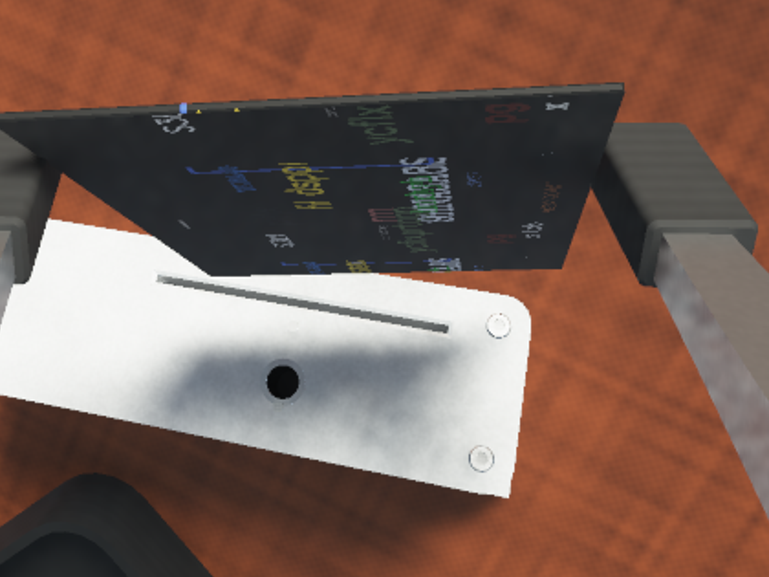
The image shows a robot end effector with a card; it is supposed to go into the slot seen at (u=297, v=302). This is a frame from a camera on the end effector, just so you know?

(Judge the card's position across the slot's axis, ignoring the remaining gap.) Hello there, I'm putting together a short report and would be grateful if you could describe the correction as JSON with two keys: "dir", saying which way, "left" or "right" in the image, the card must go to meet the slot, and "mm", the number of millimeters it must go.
{"dir": "left", "mm": 18}

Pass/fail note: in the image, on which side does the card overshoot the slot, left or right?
Right

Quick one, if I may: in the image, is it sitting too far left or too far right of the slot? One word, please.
right

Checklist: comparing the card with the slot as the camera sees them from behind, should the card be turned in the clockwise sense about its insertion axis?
Yes

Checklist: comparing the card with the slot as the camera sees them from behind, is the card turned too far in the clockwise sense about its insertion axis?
No

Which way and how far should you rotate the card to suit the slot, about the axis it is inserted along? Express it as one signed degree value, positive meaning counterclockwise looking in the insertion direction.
-11°
